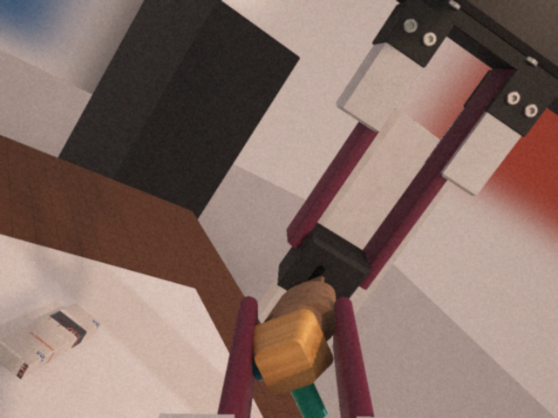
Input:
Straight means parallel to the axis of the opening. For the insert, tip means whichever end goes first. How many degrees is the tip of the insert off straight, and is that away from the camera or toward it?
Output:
8°, away from the camera
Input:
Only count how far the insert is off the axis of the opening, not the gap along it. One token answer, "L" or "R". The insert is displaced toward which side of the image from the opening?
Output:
L
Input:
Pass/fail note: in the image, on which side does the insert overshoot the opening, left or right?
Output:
Left
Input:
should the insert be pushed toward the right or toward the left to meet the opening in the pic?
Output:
toward the right
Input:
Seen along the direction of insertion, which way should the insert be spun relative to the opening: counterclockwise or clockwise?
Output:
It should be spun counterclockwise.
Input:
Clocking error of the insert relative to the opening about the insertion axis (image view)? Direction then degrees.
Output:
CW 32 deg
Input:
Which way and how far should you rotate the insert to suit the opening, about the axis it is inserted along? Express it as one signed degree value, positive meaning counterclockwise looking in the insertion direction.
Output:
+32°
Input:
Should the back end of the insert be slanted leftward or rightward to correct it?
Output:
It should be slanted rightward.
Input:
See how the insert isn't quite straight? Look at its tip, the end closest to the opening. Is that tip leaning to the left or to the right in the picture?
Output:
Right
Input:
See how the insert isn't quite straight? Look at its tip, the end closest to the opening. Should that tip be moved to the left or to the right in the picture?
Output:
Left
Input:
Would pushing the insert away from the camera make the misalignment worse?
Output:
Yes
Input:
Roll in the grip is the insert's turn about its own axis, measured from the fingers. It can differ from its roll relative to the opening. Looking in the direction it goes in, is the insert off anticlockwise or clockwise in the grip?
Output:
anticlockwise
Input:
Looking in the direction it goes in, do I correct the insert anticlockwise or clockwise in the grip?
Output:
clockwise
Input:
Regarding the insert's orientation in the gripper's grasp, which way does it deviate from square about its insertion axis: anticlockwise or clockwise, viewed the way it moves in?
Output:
Anticlockwise
